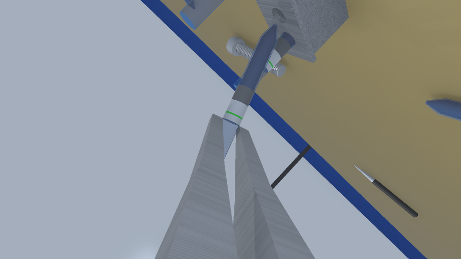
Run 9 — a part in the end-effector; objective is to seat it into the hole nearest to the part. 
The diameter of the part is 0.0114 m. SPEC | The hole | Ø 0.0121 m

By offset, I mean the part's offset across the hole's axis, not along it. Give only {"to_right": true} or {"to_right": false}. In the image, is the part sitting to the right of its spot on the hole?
{"to_right": true}

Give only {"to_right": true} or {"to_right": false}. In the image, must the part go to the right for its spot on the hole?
{"to_right": false}

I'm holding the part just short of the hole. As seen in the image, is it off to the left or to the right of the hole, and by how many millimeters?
To the right, 3 mm

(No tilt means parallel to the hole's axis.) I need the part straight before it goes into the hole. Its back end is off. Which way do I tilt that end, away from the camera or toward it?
Away from the camera.

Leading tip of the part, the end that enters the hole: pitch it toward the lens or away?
Toward the lens

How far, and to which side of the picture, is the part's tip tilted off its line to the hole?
18° to the left

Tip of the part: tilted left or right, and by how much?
Left by 18°
